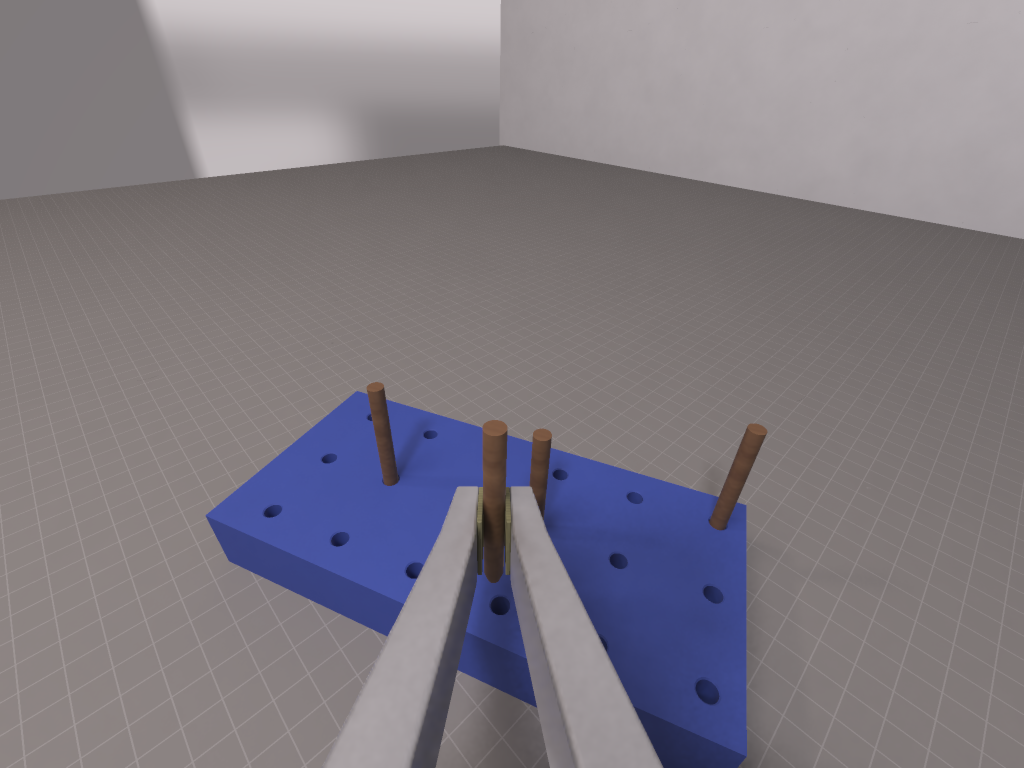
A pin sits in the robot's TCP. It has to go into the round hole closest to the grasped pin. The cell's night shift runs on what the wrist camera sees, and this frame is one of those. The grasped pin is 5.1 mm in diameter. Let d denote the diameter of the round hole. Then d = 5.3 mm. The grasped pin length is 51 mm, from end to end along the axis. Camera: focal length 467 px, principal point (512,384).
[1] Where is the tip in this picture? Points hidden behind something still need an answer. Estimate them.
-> (493,577)
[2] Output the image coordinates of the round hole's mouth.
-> (500,604)
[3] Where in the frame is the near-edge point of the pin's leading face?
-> (493,583)
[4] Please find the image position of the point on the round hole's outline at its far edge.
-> (500,595)
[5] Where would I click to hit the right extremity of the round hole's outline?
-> (510,604)
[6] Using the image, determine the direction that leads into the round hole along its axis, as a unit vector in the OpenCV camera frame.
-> [-0.03, 0.82, 0.57]
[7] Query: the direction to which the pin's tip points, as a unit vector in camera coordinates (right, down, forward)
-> [-0.03, 0.83, 0.56]
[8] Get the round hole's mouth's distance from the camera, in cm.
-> 14.0 cm
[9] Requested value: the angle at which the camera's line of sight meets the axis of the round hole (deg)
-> 30.2
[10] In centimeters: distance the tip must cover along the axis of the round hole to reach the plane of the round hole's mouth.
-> 0.96 cm
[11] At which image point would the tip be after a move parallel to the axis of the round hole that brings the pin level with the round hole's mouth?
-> (493,598)
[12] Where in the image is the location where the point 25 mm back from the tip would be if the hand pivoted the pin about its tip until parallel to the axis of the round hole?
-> (494,513)
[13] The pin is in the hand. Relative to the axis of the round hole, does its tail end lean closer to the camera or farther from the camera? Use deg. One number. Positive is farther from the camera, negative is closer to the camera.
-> 0.3
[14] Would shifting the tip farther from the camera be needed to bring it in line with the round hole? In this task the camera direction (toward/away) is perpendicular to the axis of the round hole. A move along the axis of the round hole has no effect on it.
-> no
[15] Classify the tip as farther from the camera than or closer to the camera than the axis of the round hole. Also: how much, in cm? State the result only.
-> 0.19 cm farther
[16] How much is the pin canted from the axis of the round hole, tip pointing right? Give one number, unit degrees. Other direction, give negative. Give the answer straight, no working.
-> -0.1
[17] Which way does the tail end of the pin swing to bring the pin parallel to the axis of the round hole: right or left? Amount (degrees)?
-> 0.1° left
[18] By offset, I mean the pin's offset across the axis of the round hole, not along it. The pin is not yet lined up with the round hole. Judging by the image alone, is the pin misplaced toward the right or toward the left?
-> Toward the left
